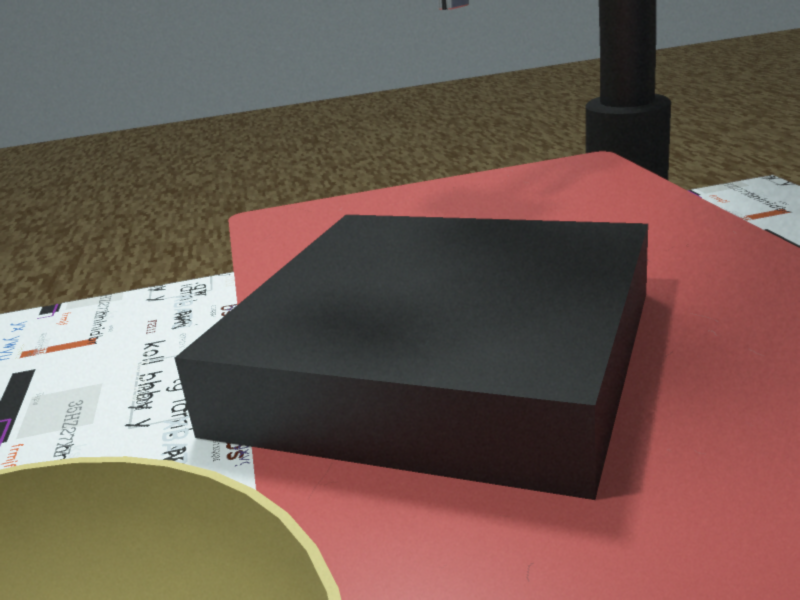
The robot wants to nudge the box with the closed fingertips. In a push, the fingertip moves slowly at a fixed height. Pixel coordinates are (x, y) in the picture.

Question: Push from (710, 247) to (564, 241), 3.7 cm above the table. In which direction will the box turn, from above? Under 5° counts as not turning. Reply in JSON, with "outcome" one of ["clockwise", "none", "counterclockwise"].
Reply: {"outcome": "counterclockwise"}
